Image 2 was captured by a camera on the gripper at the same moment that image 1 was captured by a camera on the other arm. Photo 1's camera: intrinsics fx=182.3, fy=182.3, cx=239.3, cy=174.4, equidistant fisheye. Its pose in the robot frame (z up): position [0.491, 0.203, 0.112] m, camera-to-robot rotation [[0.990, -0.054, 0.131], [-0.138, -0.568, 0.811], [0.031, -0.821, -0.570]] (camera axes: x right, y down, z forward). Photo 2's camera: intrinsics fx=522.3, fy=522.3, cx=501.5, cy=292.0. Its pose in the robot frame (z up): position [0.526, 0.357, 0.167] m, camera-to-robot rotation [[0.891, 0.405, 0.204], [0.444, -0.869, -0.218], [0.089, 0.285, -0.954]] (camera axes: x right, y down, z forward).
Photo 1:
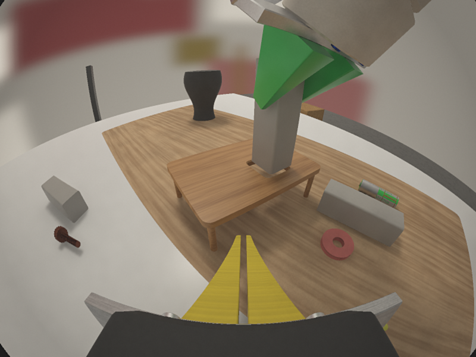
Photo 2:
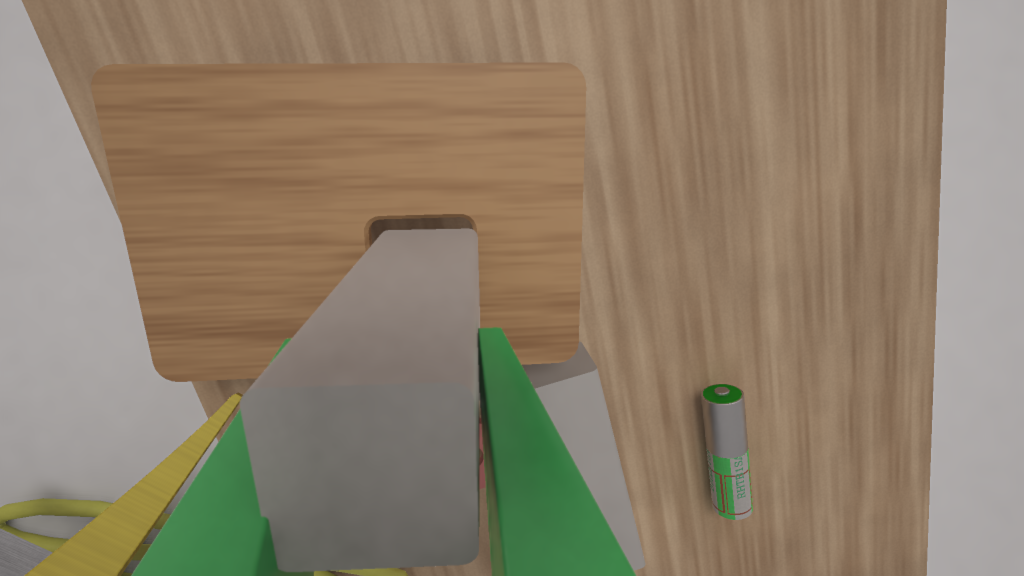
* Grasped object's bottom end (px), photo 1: x=271, y=162
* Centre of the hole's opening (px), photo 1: x=268, y=165
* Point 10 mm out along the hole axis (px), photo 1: x=269, y=154
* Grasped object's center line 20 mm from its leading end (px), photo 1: x=274, y=140
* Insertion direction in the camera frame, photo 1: [-0.03, 0.82, 0.57]
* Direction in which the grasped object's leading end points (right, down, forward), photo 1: [-0.01, 0.79, 0.61]
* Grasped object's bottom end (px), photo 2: x=431, y=276
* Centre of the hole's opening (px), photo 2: x=423, y=269
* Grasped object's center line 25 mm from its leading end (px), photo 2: x=420, y=310
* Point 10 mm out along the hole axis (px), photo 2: x=420, y=279
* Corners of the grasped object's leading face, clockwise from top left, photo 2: x=379, y=230, x=477, y=228, x=480, y=319, x=387, y=321
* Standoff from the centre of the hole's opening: 2 mm
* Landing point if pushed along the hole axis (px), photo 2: x=431, y=273
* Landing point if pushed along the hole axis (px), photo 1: x=271, y=165
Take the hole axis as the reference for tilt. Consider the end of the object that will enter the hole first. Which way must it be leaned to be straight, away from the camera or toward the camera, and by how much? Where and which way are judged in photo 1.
Toward the camera, 3.3°
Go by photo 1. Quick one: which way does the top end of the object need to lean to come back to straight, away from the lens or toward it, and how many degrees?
Away from the lens, 3.3°
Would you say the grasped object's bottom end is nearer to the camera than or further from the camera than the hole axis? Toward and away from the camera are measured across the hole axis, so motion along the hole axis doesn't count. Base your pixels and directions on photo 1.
Further
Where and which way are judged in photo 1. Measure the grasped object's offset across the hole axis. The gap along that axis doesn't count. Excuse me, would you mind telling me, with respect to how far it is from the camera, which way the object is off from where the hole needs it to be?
Too far from the camera
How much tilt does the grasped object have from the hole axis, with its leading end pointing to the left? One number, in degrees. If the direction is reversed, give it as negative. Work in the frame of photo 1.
-0.6
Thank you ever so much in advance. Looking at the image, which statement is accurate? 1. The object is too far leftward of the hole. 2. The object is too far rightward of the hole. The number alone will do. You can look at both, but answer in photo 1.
2
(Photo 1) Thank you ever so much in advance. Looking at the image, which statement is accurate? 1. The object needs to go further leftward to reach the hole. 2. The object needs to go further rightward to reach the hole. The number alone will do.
1
